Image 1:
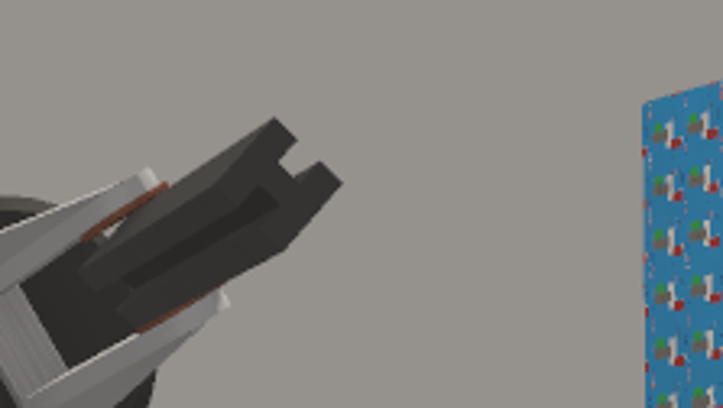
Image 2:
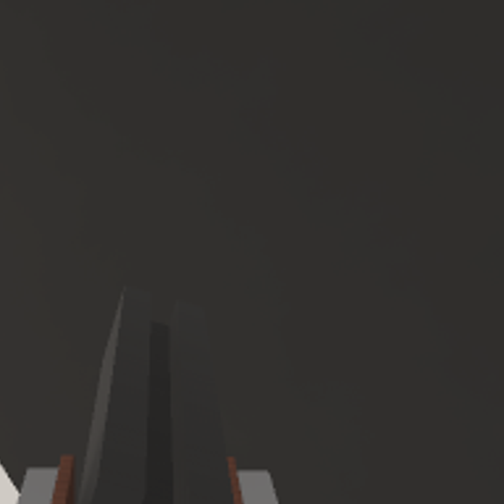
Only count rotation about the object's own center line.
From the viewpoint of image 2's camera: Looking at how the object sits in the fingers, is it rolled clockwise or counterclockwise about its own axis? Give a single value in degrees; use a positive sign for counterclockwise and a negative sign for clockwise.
-16
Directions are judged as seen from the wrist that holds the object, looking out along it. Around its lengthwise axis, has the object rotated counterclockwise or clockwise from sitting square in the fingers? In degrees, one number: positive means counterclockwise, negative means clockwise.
-16
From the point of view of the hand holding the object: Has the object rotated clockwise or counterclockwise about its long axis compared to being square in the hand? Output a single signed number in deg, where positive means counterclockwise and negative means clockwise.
-16
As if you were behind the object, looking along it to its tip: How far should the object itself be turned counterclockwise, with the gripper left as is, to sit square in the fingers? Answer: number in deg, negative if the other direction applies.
16
